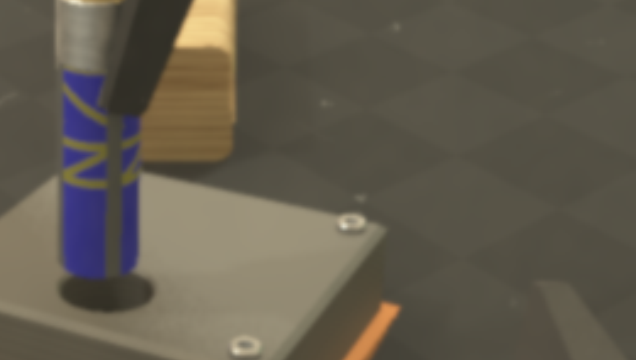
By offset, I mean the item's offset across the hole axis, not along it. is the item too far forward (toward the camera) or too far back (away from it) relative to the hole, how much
too far forward, 2.7 mm

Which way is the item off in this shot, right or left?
It's off to the left.

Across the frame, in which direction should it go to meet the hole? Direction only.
right

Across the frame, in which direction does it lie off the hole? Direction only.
left
